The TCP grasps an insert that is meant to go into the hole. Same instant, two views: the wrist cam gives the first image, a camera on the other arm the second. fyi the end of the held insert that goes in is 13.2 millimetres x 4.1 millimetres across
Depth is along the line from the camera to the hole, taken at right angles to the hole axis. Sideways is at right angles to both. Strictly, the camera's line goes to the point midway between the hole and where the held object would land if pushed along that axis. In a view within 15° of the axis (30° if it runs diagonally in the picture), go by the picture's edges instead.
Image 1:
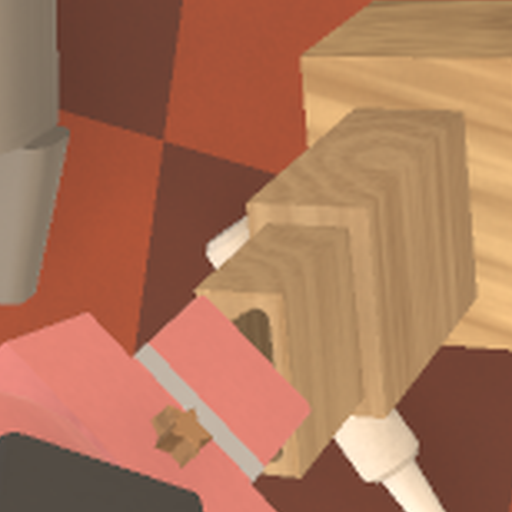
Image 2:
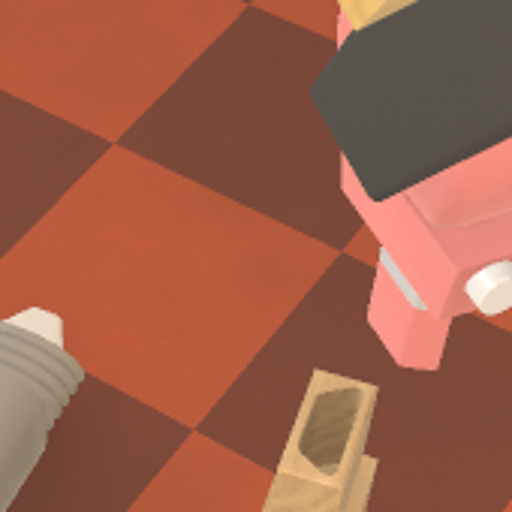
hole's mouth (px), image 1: (246, 385)
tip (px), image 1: (243, 363)
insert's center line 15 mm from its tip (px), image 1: (169, 441)
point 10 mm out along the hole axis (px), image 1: (201, 433)
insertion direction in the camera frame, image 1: [0.43, -0.25, 0.87]
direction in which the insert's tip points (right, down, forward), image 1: [0.43, -0.26, 0.87]
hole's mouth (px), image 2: (329, 426)
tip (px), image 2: (396, 337)
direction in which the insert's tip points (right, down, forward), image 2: [0.03, 0.60, 0.80]
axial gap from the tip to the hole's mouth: 11 mm
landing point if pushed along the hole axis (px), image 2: (383, 394)
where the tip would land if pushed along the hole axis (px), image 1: (292, 312)

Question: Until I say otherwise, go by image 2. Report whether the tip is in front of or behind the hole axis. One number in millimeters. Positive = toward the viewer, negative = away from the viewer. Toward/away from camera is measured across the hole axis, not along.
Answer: -7

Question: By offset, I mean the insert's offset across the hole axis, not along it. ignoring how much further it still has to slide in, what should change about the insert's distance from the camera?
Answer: make it closer

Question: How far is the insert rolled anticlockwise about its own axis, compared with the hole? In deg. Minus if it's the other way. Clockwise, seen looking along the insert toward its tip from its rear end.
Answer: 43.0

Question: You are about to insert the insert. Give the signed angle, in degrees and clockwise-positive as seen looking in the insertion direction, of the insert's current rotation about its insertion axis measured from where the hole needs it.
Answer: -43.0°
